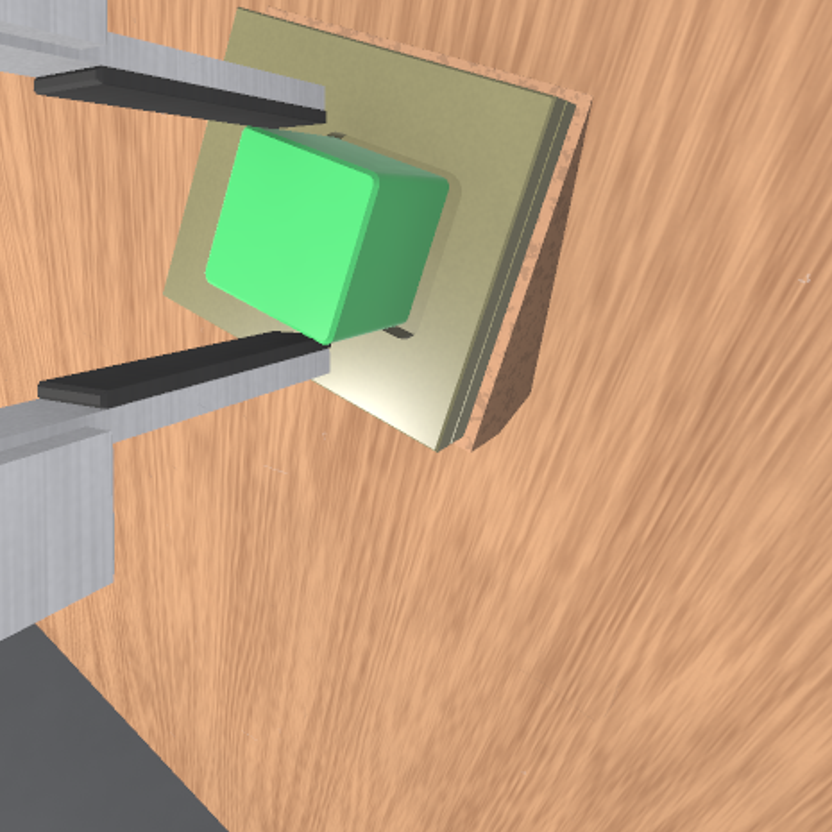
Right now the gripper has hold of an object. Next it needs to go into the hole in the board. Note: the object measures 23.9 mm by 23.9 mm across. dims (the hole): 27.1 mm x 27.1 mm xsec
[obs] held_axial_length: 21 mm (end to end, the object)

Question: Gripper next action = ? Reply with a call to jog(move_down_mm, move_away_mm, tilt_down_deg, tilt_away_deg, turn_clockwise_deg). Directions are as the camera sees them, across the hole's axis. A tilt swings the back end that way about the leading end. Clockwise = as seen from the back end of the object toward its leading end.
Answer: jog(0.7, 0.0, 0, 0, 0)
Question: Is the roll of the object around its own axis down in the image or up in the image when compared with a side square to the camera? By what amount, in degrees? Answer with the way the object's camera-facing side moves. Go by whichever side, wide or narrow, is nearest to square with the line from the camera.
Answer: down, 22°
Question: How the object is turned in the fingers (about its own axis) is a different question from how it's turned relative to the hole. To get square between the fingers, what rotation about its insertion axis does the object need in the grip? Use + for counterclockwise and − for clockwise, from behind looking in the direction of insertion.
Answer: 21°
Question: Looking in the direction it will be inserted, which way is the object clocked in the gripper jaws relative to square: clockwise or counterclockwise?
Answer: Clockwise
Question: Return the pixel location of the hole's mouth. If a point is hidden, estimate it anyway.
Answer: [367, 232]
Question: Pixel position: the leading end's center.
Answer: [366, 228]
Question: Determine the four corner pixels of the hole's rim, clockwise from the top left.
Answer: [325, 127], [467, 178], [413, 345], [281, 279]
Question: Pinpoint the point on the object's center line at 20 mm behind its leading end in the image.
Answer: [289, 231]
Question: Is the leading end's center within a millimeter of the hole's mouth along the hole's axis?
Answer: yes
